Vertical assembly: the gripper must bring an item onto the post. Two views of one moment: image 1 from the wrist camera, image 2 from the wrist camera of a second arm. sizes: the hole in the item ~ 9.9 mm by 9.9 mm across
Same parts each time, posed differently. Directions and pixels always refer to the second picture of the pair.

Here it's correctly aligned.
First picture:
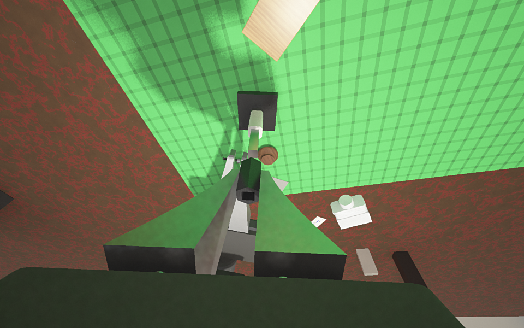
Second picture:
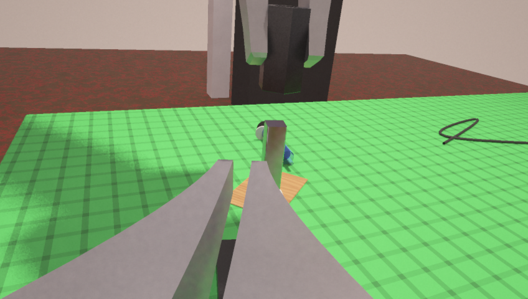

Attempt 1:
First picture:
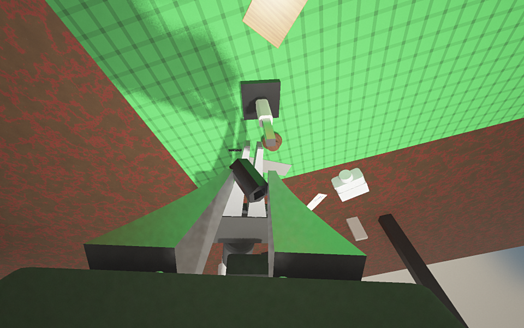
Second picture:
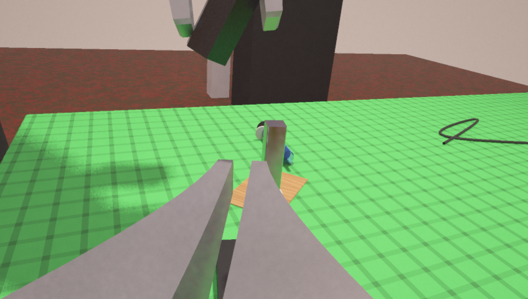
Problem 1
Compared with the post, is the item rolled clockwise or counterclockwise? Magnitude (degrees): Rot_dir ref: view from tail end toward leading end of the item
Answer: 1° counterclockwise

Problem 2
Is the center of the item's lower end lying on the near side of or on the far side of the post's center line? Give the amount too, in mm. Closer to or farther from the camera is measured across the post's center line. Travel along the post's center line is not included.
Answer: 3 mm to the near side

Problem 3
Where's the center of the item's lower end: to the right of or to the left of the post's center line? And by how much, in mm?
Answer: 33 mm left
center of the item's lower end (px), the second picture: [205, 53]
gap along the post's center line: 31 mm

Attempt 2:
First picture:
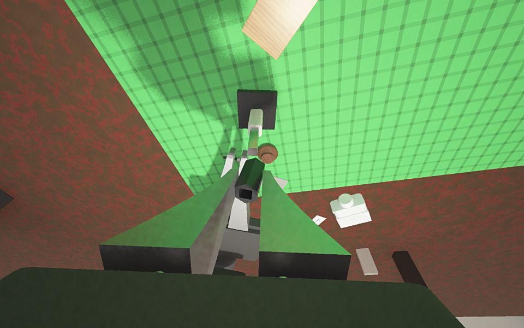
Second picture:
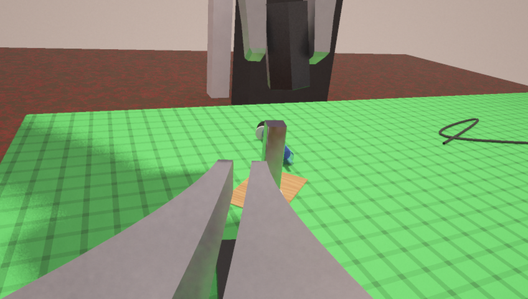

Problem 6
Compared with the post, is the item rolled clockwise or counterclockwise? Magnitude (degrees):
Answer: 4° clockwise

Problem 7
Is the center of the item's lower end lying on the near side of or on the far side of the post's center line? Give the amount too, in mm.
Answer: 1 mm to the near side

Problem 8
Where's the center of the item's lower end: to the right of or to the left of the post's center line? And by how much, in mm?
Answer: 4 mm right
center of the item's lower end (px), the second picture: [288, 86]
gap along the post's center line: 19 mm

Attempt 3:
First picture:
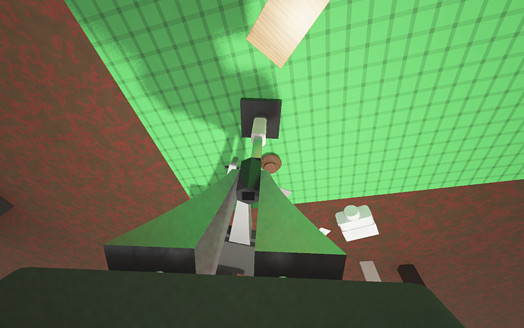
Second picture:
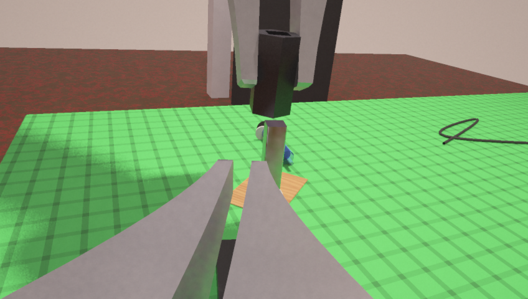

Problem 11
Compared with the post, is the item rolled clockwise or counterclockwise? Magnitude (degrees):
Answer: 0°

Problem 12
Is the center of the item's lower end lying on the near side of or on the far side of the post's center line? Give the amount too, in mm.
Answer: 1 mm to the near side

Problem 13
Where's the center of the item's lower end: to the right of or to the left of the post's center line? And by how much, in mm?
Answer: 4 mm left
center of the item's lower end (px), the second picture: [269, 110]
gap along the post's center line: 6 mm

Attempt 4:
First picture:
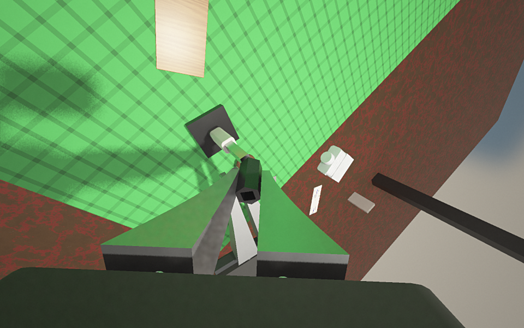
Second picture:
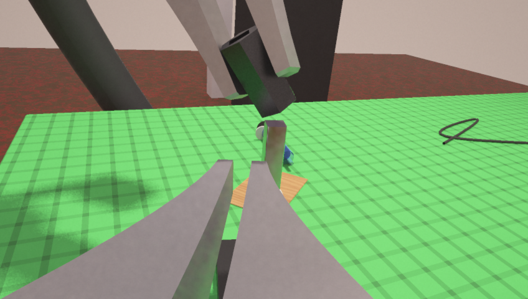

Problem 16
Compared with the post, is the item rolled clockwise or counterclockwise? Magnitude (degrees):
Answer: 6° clockwise

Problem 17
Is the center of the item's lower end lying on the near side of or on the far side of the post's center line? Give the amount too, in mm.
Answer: 2 mm to the near side

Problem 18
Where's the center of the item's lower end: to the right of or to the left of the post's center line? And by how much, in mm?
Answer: 0 mm
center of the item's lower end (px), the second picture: [278, 105]
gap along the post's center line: 10 mm

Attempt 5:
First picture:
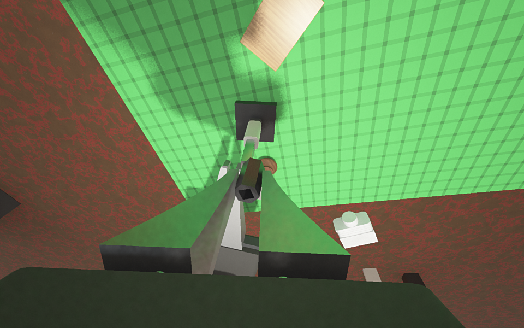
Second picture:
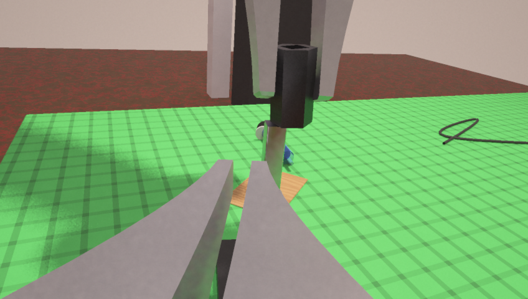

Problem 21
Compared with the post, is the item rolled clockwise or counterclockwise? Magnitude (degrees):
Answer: 21° counterclockwise

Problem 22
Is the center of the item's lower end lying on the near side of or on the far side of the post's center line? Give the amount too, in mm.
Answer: 2 mm to the far side

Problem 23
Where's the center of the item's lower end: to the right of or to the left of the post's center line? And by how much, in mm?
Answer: 7 mm right
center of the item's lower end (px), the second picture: [291, 122]
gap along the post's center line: 1 mm
